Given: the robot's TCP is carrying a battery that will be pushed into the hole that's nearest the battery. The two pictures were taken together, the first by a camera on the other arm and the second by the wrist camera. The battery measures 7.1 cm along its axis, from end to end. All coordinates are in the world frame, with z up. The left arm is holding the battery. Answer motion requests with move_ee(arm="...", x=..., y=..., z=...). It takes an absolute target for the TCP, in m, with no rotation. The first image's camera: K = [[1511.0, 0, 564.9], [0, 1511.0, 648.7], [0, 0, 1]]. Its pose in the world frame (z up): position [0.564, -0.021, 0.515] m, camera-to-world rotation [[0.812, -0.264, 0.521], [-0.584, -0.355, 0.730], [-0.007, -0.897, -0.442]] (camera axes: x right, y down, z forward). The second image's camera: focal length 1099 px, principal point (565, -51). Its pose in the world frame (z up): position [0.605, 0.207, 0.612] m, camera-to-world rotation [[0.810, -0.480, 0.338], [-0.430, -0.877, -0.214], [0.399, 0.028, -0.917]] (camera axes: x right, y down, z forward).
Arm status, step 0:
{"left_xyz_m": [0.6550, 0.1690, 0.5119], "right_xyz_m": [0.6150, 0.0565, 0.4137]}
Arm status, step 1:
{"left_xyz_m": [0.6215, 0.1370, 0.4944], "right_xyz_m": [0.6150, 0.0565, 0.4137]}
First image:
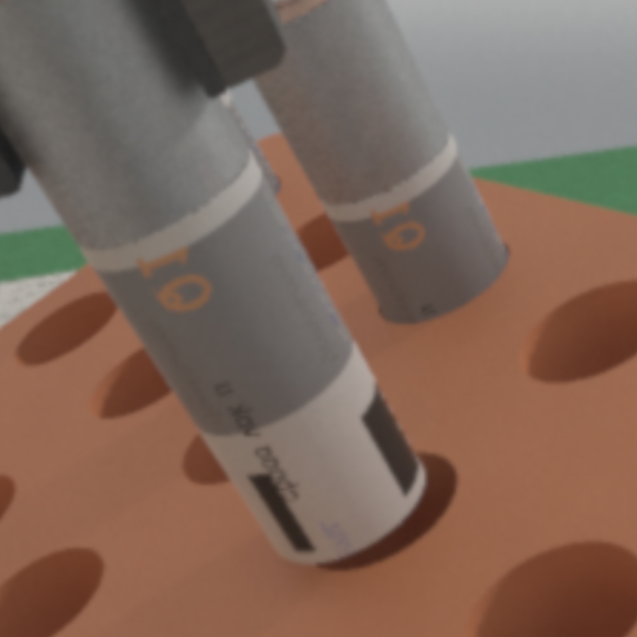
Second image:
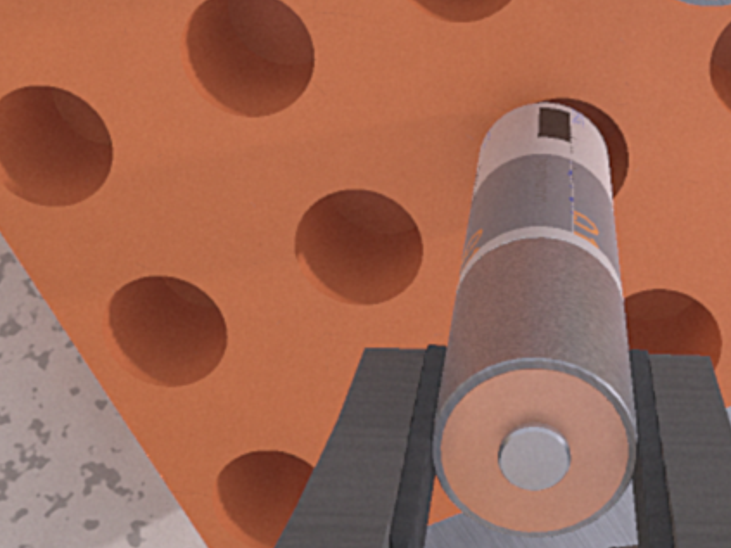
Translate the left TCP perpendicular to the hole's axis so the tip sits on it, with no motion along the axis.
move_ee(arm="left", x=0.6239, y=0.1354, z=0.4956)
